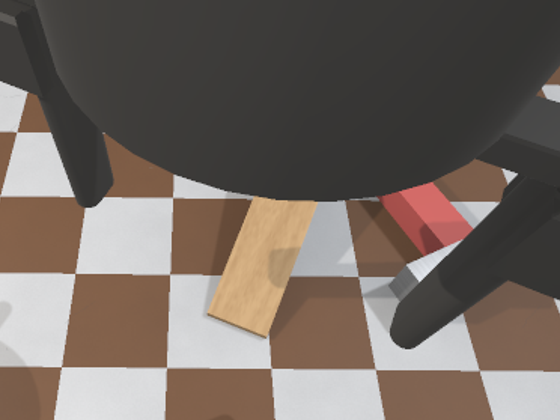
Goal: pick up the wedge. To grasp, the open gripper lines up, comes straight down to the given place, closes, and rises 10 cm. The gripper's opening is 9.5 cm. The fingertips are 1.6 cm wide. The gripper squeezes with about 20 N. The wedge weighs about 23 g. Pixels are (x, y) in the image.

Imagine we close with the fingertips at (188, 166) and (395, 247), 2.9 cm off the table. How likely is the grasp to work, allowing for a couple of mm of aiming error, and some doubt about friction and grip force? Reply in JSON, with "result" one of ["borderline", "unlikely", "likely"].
{"result": "unlikely"}
